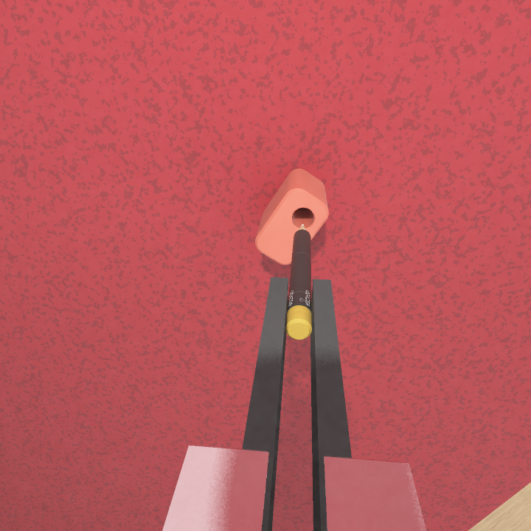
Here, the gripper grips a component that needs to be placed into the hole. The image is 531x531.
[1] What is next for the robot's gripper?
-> It's lined up and straight, so guide it straight in.
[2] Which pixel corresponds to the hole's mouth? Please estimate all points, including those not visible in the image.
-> (303, 218)
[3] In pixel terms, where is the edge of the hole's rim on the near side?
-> (303, 208)
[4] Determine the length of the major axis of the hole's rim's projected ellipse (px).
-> 22 px
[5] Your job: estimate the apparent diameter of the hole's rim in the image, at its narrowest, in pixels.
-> 21 px
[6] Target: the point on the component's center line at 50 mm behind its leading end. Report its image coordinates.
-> (301, 262)
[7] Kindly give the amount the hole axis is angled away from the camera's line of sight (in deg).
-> 20°
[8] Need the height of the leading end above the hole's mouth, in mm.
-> 7.2 mm
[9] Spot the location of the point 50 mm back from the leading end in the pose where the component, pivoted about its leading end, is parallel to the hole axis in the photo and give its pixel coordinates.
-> (301, 263)
